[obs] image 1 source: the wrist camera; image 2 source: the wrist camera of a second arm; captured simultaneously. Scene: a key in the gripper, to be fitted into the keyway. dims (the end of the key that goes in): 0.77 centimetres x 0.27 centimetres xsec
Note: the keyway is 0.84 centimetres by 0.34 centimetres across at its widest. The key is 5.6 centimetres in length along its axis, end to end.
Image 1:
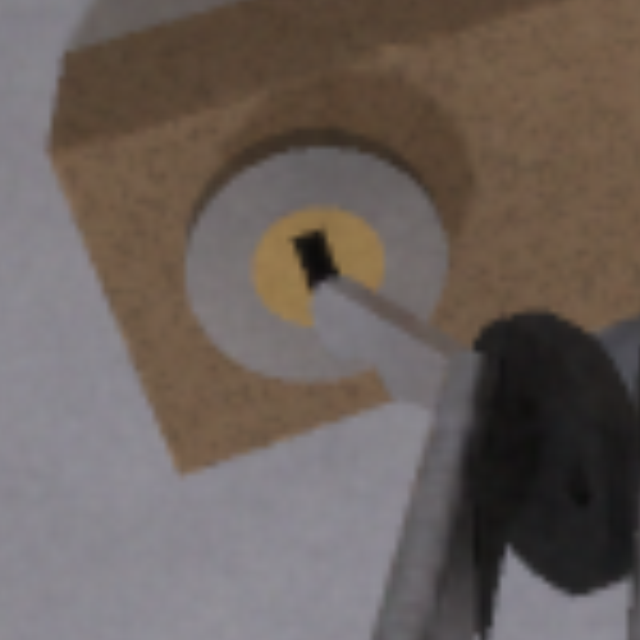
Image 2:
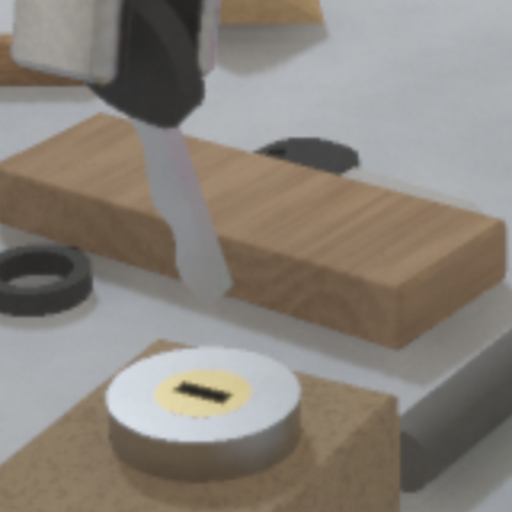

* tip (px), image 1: [324, 307]
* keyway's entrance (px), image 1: [319, 266]
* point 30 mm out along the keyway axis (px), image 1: [340, 389]
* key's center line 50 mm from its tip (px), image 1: [586, 470]
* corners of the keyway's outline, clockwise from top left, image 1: [290, 237], [322, 227], [346, 295], [315, 306]
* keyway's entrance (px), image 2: [202, 392]
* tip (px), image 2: [210, 296]
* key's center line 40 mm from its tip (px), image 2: [134, 75]
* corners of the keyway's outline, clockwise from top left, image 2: [171, 391], [183, 381], [235, 394], [222, 404]
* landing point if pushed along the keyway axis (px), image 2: [215, 396]
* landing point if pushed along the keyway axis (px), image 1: [313, 248]

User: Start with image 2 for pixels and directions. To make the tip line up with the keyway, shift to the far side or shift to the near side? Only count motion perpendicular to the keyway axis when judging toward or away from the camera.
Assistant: far side

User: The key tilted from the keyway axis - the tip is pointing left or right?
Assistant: right

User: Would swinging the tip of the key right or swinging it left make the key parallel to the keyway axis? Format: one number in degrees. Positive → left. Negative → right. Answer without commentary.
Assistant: 12

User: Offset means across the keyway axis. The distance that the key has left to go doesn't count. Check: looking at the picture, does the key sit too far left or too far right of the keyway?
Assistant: Too far right

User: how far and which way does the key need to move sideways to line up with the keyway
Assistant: 1.8 mm left

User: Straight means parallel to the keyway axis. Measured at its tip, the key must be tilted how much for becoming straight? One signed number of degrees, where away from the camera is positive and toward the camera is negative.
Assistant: -18°

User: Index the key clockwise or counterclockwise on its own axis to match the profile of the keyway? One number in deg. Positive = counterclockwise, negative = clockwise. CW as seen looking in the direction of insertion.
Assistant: 14
